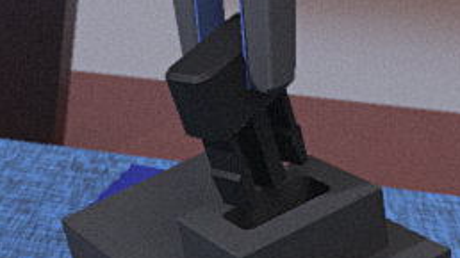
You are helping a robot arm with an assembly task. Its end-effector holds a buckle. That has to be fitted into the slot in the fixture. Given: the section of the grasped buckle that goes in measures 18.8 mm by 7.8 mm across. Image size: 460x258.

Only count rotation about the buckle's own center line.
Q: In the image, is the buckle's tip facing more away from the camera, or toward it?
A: Away
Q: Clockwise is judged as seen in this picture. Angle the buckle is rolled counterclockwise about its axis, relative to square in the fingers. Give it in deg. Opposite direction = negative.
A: +7
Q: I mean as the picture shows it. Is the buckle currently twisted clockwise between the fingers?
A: No
